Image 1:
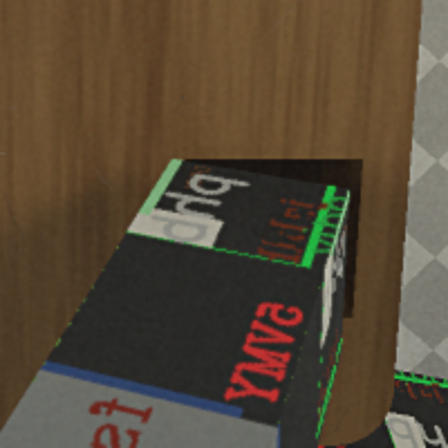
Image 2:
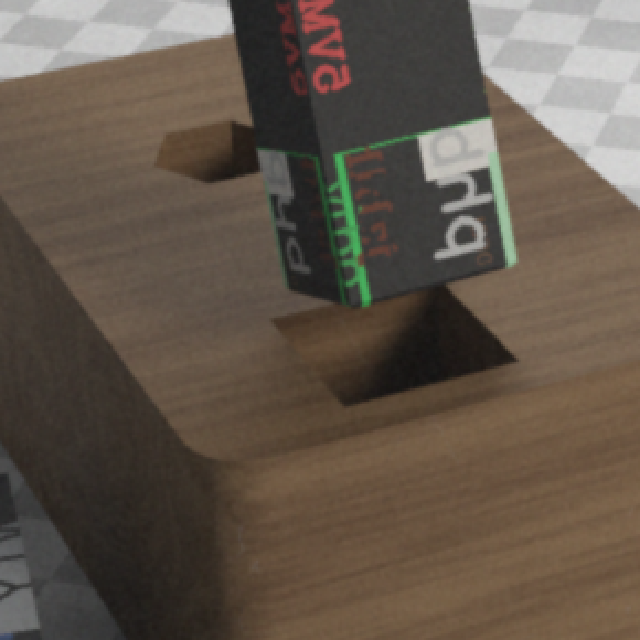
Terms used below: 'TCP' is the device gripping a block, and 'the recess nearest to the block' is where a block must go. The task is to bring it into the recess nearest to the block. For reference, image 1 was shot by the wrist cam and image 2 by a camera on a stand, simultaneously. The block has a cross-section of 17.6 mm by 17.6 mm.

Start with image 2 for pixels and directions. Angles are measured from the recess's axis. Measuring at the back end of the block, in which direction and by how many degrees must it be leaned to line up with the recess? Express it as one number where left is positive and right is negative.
-9°
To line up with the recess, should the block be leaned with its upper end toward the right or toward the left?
Its upper end should be leaned toward the right.
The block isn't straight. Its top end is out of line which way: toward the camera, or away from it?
away
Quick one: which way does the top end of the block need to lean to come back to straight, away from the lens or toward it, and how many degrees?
Toward the lens, 19°
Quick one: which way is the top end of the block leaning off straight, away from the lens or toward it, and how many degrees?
Away from the lens, 19°
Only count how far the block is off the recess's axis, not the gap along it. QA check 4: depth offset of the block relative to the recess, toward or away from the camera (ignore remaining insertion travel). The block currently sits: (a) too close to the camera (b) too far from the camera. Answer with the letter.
b
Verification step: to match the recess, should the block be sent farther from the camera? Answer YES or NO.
NO
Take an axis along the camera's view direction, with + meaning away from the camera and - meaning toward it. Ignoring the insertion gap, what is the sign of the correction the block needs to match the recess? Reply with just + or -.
-
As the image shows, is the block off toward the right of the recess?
Yes
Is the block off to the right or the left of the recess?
It's off to the right.
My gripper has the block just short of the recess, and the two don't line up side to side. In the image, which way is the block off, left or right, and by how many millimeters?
Right, 0.8 mm
